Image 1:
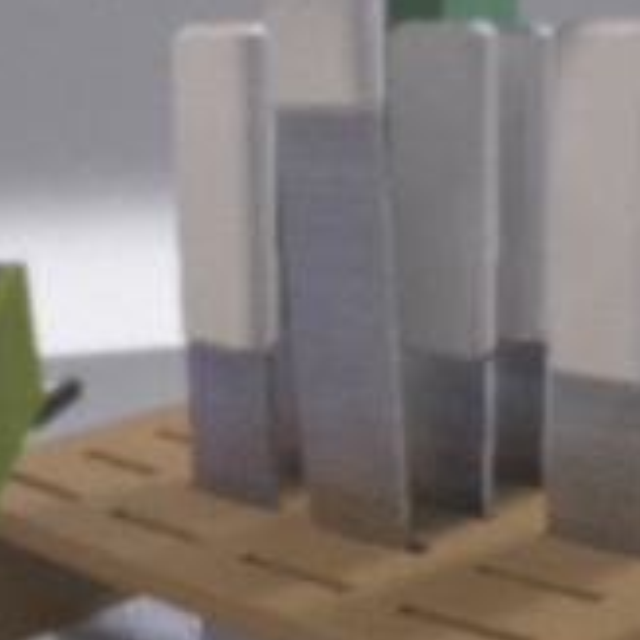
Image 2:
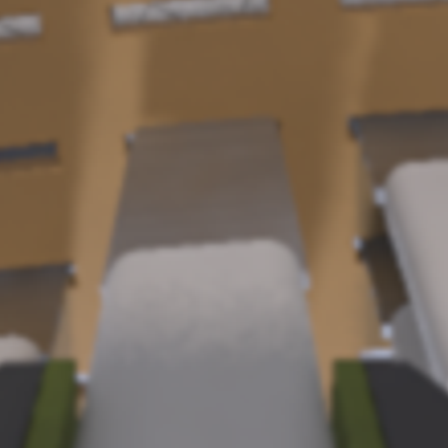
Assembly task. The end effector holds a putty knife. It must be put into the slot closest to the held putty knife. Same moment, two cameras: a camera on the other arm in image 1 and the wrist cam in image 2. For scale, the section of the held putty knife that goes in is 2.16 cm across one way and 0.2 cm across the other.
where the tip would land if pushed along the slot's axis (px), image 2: (204, 121)
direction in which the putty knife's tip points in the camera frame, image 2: [0.00, -0.44, 0.90]

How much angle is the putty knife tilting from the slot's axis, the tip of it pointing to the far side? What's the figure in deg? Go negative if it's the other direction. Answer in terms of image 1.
+3

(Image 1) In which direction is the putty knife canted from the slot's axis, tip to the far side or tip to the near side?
far side
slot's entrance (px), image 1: (372, 536)
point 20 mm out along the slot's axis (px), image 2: (202, 186)
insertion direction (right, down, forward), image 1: [0.00, 0.98, 0.21]

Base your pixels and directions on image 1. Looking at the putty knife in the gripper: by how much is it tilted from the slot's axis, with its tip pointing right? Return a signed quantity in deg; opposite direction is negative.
+3

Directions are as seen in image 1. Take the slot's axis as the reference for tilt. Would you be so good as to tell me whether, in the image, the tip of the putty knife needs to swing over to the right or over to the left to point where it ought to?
It needs to swing 3° over to the left.
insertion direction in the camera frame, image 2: [0.00, -0.51, 0.86]
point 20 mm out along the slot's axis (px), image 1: (371, 429)
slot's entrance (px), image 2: (202, 141)
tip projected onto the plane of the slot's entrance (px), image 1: (358, 540)
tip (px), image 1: (358, 534)
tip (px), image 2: (204, 124)
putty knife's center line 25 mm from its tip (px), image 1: (348, 401)

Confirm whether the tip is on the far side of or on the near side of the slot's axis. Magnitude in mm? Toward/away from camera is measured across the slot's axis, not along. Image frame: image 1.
2 mm to the near side

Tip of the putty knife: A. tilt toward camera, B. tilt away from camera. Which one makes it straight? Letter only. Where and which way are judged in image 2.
A

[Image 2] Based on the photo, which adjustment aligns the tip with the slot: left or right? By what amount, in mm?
0 mm
